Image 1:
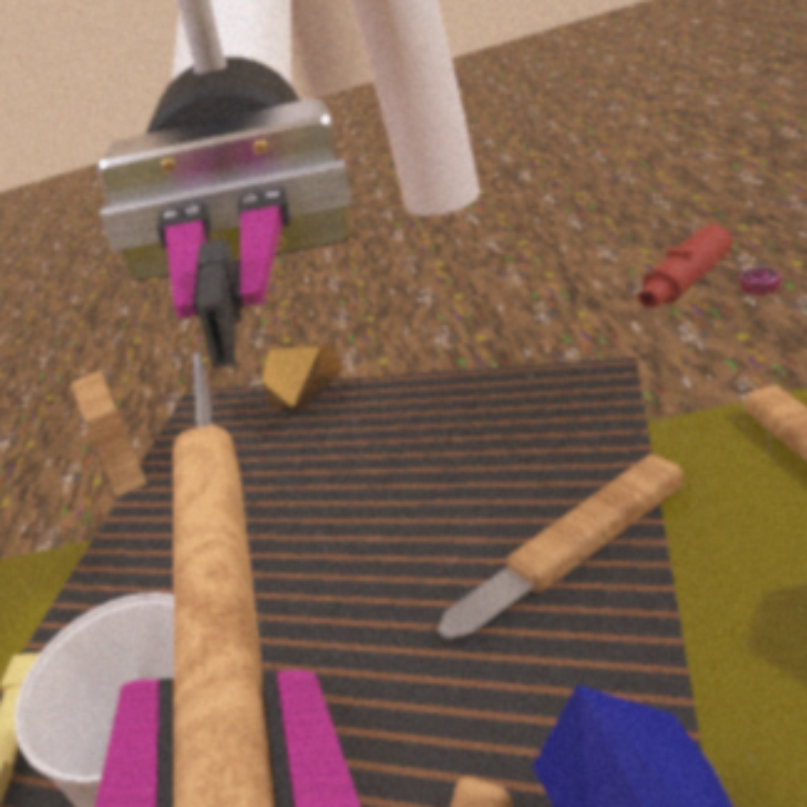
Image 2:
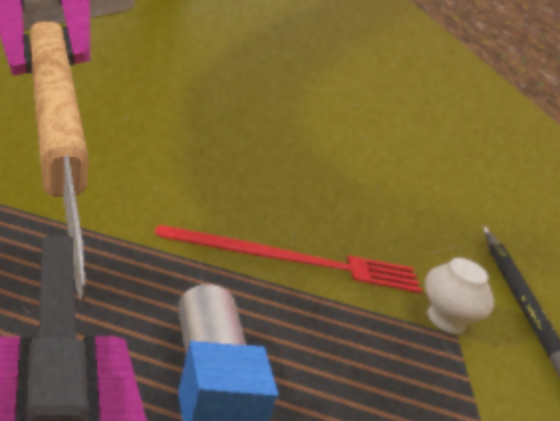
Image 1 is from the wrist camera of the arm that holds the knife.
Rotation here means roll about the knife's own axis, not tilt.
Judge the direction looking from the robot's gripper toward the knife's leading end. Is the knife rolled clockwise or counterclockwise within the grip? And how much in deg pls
counterclockwise, 10°
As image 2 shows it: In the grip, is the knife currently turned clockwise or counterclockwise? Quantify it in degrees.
clockwise, 10°
